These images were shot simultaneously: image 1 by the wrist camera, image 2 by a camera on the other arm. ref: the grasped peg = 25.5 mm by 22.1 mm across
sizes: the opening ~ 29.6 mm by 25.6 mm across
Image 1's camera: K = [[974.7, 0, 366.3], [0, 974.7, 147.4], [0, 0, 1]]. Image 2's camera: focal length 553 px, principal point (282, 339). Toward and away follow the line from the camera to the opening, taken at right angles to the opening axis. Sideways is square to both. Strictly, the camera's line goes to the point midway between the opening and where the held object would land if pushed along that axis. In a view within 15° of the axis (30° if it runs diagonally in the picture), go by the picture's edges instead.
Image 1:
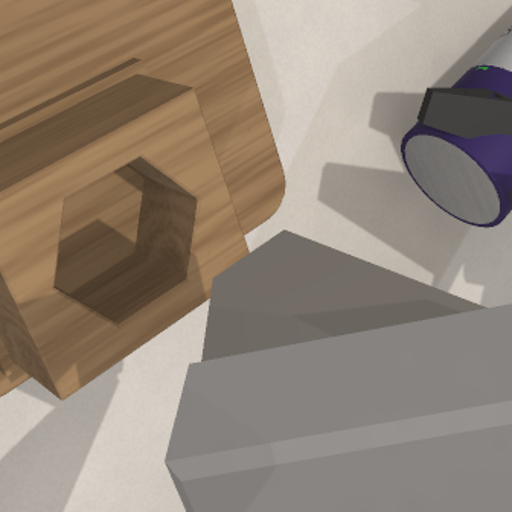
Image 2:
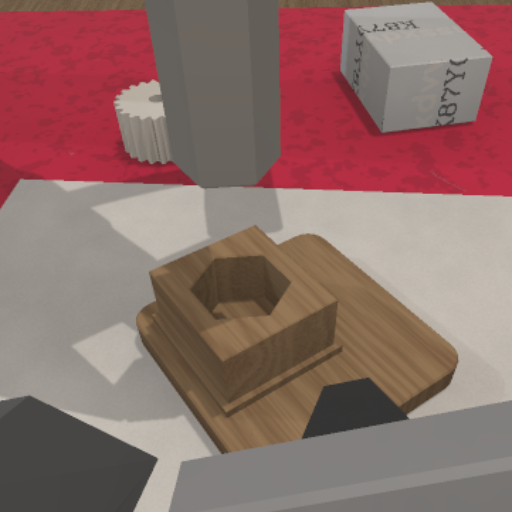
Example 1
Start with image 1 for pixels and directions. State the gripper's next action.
It's lined up and straight, so slide it straight in.
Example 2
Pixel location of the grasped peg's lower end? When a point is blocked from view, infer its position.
(266, 314)
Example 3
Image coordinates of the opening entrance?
(130, 241)
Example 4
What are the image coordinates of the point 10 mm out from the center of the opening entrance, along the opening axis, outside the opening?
(162, 257)
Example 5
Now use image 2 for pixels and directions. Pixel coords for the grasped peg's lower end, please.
(227, 163)
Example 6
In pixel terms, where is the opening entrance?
(240, 284)
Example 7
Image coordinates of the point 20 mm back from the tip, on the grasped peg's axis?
(219, 79)
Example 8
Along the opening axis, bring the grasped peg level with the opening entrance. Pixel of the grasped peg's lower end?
(238, 282)
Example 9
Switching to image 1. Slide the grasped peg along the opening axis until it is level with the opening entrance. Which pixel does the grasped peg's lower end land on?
(125, 245)
